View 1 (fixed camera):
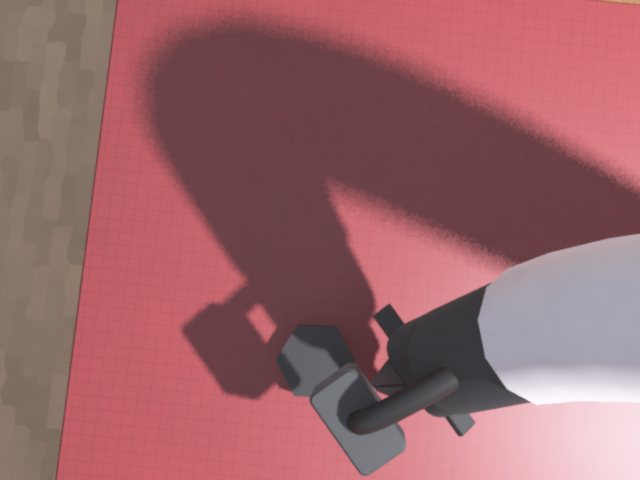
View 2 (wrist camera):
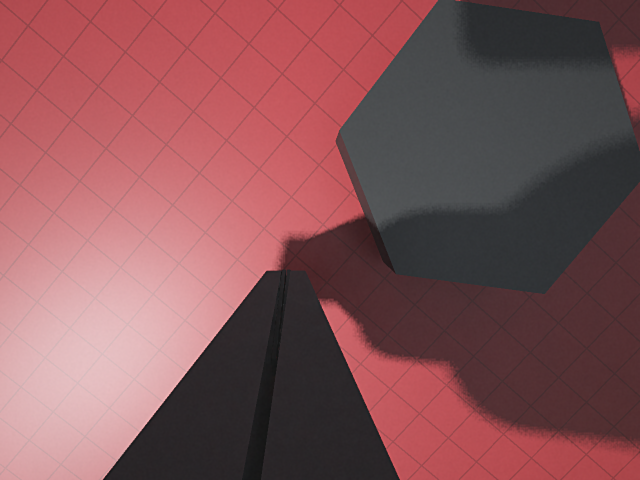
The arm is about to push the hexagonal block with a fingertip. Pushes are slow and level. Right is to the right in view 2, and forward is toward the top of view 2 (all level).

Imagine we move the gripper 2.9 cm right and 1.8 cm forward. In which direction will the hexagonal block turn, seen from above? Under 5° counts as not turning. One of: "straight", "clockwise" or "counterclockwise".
straight

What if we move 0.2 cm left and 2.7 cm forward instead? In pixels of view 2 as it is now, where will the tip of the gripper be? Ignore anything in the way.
(277, 140)

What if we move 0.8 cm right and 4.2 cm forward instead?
(328, 64)

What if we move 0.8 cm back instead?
(287, 314)
